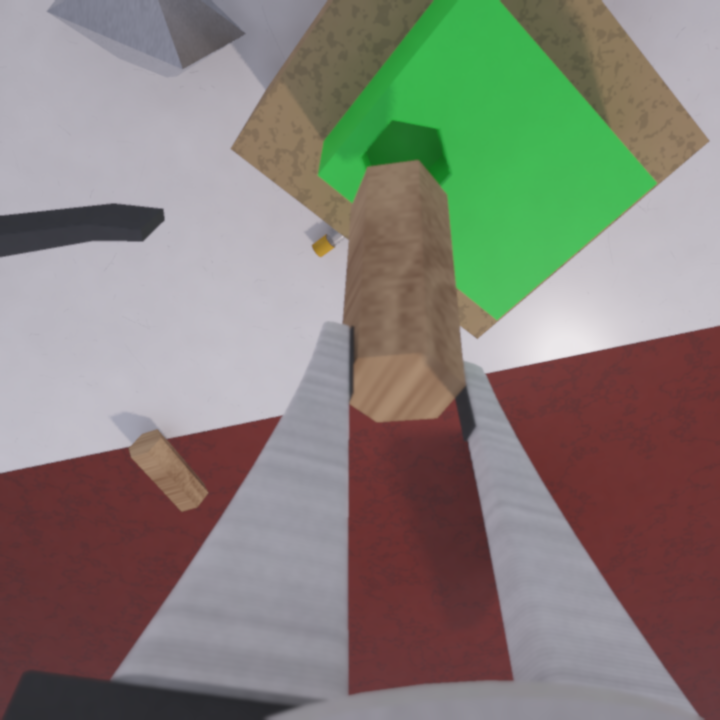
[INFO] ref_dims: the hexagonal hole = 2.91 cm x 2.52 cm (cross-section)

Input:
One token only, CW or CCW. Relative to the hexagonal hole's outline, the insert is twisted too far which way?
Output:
CCW
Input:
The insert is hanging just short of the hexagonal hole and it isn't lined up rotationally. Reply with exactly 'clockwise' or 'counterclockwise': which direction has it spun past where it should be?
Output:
counterclockwise
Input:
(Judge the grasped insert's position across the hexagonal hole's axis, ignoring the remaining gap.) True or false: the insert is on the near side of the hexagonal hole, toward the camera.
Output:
False
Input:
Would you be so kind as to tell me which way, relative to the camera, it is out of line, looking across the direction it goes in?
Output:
Away from the camera
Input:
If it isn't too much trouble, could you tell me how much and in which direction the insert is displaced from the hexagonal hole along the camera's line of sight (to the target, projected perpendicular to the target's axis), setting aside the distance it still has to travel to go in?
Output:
3.0 mm away from the camera
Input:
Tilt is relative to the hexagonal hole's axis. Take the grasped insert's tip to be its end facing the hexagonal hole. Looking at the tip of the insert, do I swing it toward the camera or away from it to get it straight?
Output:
Away
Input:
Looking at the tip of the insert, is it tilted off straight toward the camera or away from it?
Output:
Toward
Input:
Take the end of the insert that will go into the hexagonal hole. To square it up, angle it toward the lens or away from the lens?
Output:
Away from the lens
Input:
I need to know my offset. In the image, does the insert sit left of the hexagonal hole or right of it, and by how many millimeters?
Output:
Left of it, 4.2 mm
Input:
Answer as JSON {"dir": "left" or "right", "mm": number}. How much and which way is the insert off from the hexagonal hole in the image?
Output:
{"dir": "left", "mm": 4.2}
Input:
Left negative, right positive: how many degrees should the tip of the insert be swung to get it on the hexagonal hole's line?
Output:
-5°
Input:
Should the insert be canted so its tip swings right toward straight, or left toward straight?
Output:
Left
